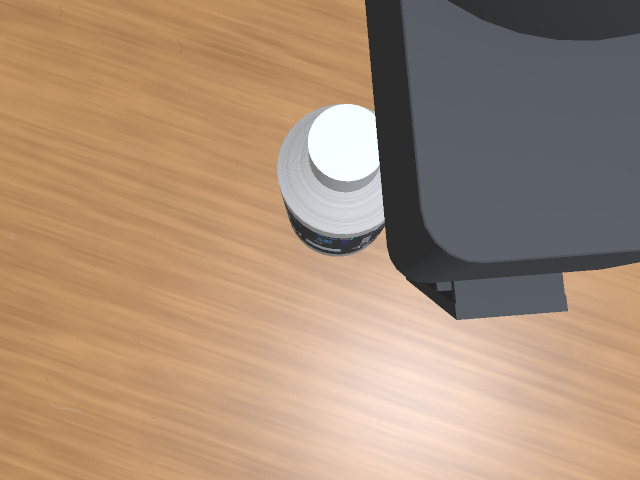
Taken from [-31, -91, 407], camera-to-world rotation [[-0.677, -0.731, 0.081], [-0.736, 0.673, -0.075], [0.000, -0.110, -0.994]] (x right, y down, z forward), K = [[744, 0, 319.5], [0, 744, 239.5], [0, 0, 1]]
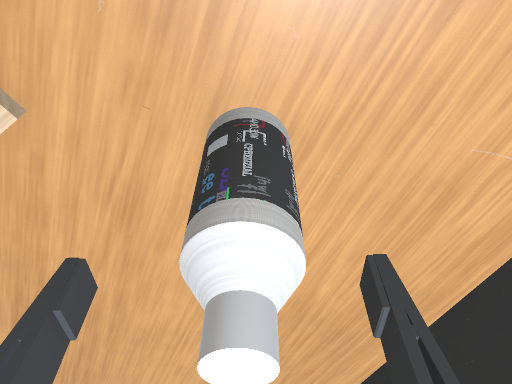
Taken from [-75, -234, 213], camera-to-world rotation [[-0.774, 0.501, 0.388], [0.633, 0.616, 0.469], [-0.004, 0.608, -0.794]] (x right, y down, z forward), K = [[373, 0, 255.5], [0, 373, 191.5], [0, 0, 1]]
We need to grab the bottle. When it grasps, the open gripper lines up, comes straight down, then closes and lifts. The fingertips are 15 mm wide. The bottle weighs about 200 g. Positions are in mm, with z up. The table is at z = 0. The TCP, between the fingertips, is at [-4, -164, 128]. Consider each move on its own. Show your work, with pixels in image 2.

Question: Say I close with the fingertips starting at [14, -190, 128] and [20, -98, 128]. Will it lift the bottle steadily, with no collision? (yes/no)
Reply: Open fingertips: [131, 254] and [285, 369]
Their height above the table: 128 mm
Way in: clear.
The fingers overlap it by 21 mm from their tips.
Width at the pads: 27 mm
Once gripped, the pads press on it head-on.
Weight: about 200 g
Center of mass: [245, 206], 8 mm horizontally from the middle of where it's gripped
The pads can hold that.
Answer: yes

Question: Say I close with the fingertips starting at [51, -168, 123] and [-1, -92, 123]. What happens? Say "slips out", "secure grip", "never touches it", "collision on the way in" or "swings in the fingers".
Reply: Open fingertips: [119, 312] and [330, 347]
Their height above the table: 123 mm
Way in: clear.
The fingers overlap it by 26 mm from their tips.
They meet a corner or a slope.
That's too steep for friction to hold.
Answer: slips out

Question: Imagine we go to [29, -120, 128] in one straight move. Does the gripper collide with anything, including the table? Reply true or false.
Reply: Path of the gripper's tip: [226, 271] to [238, 356]
Height above the table: 128 mm to 128 mm
Nothing is in the way.
Answer: false

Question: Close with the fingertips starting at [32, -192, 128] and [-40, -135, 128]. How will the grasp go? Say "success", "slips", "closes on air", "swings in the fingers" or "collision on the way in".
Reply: Open fingertips: [92, 272] and [362, 269]
Their height above the table: 128 mm
Way in: clear.
Between the pads: nothing. They close 5 mm to the side of it.
Answer: closes on air

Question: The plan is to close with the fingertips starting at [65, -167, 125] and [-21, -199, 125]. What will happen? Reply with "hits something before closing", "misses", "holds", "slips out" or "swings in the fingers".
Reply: Open fingertips: [97, 331] and [189, 175]
Their height above the table: 125 mm
Way in: clear.
Between the pads: nothing. They close 22 mm to the side of it.
Answer: misses

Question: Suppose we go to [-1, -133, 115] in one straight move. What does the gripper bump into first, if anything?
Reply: Path of the gripper's tip: [226, 271] to [273, 288]
Height above the table: 128 mm to 115 mm
Nothing is in the way.
Answer: Nothing
